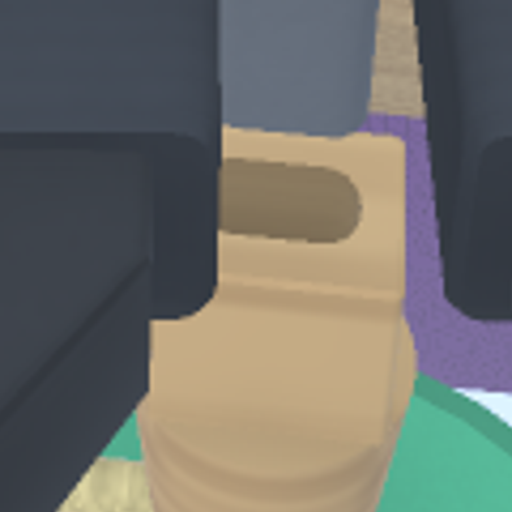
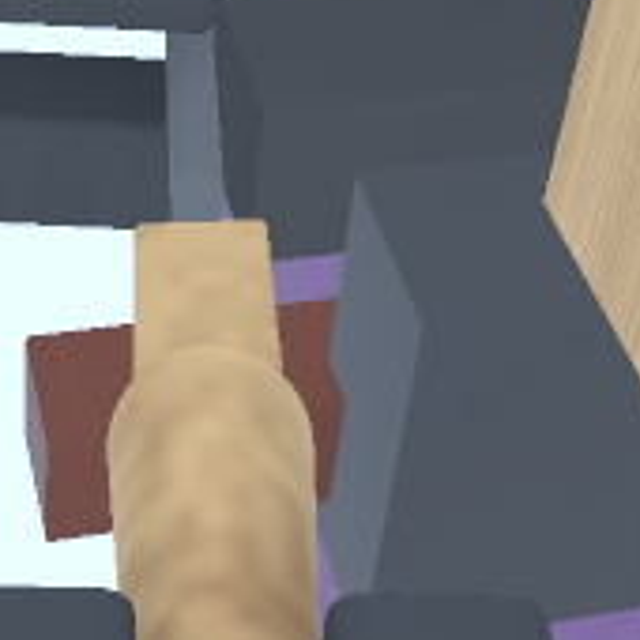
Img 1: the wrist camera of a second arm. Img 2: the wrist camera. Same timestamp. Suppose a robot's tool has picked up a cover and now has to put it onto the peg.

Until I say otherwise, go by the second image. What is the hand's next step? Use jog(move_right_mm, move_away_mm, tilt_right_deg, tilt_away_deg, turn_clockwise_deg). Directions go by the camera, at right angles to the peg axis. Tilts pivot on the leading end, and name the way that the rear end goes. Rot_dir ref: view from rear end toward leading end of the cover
jog(0.0, 0.0, 0, 0, 0)
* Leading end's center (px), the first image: (278, 200)
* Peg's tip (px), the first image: (285, 96)
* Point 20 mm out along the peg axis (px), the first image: (271, 317)
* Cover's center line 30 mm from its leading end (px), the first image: (261, 491)
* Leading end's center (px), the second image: (202, 301)
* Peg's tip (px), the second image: (198, 221)
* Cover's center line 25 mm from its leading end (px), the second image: (218, 594)
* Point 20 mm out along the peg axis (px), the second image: (208, 416)
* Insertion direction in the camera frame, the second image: [0.01, -0.48, 0.88]
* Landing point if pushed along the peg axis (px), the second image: (198, 221)
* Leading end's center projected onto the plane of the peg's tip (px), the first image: (285, 96)

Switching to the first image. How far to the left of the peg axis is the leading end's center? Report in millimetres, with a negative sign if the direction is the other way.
0.0
